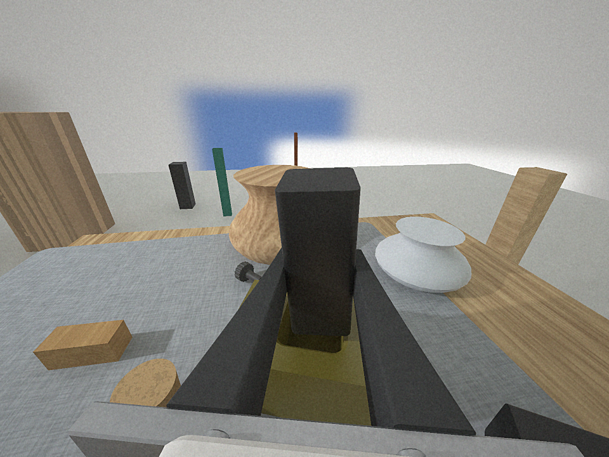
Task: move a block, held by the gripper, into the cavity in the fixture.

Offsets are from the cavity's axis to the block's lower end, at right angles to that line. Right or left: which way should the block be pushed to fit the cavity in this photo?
It should be pushed to the left.

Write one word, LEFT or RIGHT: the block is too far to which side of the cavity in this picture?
RIGHT

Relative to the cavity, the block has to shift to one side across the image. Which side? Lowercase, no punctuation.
left

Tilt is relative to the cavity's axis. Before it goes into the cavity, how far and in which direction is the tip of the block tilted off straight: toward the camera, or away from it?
2° away from the camera

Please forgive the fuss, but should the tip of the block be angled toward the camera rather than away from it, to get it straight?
Yes

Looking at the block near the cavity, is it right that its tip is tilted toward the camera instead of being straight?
No

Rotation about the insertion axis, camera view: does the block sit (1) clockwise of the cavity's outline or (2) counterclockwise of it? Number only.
2

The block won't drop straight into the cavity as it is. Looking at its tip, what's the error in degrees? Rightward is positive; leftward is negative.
+3°
